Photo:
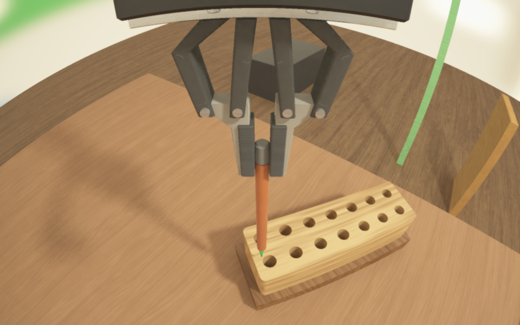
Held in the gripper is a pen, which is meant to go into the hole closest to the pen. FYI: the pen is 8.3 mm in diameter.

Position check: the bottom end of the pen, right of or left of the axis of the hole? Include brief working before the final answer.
Bottom at (261, 256), hole at (269, 261)
Gap along the axis ≈ 8.8 mm
Pushed straight in, it lands at (261, 260)
Its miss has a component of 8.2 px left
Scale that way ≈ 1.04 px/mm
Offset = 8.2 / 1.04 = 7.9 mm
Answer: left
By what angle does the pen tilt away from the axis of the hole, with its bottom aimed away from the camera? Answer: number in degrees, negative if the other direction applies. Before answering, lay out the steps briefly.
If it were straight, the pen would be seen about 25° from end-on
It's seen about 25° from end-on
Its top leans 25 - 25 = 0°
Answer: 0
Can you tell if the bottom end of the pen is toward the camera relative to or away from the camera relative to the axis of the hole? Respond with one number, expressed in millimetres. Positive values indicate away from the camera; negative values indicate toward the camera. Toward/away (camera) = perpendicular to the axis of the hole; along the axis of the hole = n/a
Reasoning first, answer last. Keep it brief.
Bottom at (261, 256), hole at (269, 261)
Gap along the axis ≈ 8.8 mm
Pushed straight in, it lands at (261, 260)
Its miss has a component of 0.6 px away from the camera
Scale that way ≈ 0.92 px/mm
Offset = 0.6 / 0.92 = 0.7 mm
Answer: +0.7
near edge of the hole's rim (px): (269, 267)
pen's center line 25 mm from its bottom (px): (261, 244)
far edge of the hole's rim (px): (269, 254)
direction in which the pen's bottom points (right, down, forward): [0.00, 0.72, 0.70]
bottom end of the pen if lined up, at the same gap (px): (270, 257)
